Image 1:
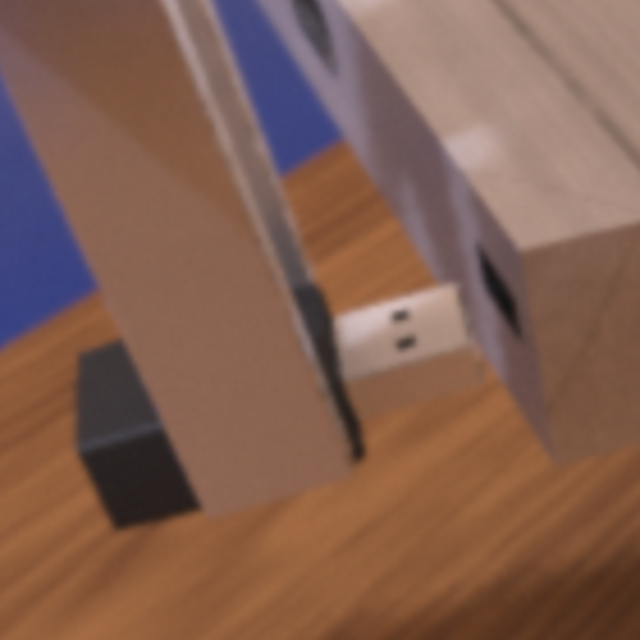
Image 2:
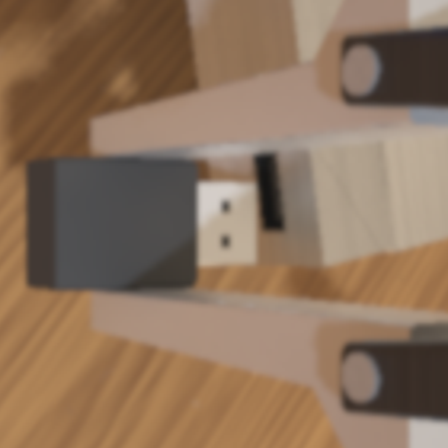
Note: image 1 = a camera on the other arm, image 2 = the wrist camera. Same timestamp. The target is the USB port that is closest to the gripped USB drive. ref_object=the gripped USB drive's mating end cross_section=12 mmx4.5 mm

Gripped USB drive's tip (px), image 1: (471, 332)
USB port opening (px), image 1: (499, 292)
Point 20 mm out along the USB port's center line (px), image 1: (285, 345)
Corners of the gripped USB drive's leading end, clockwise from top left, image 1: (456, 281), (470, 322), (486, 385), (472, 343)
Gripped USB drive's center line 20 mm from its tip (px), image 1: (256, 394)
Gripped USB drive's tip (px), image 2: (248, 223)
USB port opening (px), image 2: (268, 190)
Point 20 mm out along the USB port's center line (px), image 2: (167, 210)
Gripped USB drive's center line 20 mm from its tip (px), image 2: (133, 223)
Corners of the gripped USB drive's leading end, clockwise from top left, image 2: (239, 184), (257, 183), (257, 264), (239, 263)
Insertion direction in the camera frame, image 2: [0.79, -0.16, 0.60]
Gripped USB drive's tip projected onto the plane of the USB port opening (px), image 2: (267, 219)
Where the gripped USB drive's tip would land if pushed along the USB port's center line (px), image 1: (514, 321)

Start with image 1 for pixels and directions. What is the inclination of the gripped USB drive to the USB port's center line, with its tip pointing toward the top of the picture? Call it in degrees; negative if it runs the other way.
2

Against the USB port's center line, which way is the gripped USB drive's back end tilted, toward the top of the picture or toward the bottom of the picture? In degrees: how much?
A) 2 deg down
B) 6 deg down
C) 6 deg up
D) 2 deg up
A

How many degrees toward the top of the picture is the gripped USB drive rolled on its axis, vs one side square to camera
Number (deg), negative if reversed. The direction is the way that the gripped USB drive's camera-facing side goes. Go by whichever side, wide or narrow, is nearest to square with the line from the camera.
-29

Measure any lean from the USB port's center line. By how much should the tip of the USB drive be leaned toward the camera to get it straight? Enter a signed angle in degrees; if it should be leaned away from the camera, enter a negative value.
-12°

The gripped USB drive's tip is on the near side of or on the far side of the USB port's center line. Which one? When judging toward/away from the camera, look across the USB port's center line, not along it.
Near side

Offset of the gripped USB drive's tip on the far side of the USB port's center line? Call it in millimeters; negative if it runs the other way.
-3.4
